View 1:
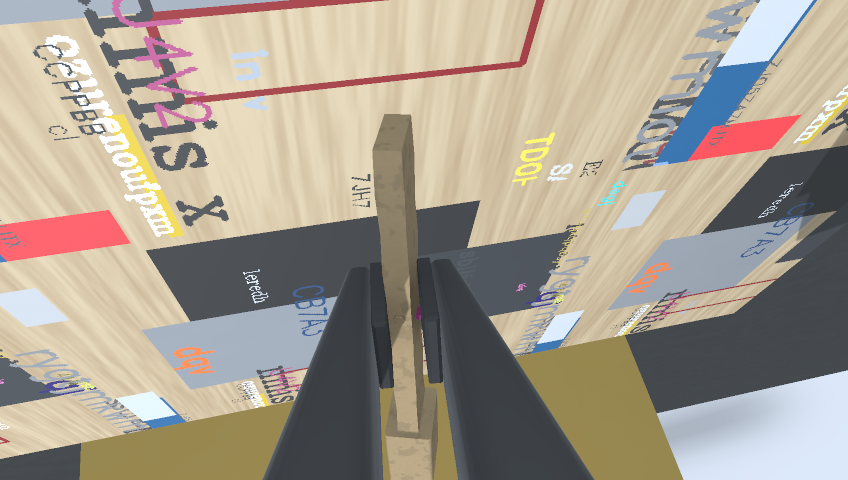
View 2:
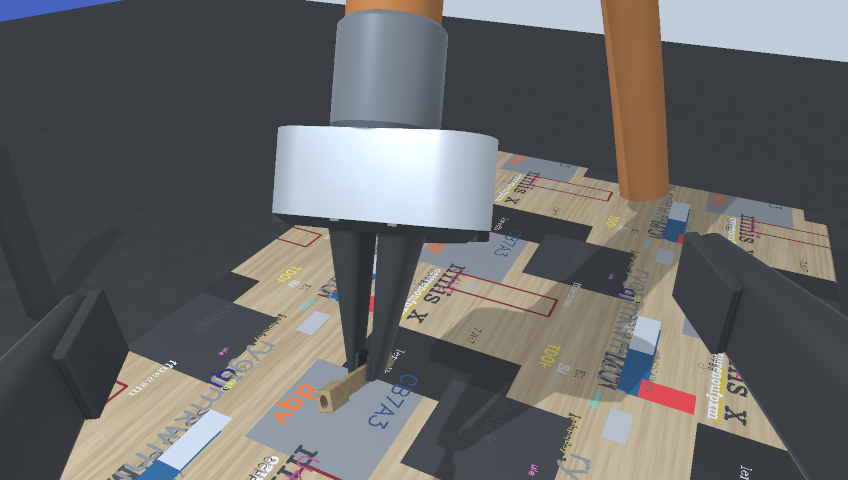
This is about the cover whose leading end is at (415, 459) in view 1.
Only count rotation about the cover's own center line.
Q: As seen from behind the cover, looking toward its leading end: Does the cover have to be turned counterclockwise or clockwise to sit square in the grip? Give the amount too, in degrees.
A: counterclockwise, 12°
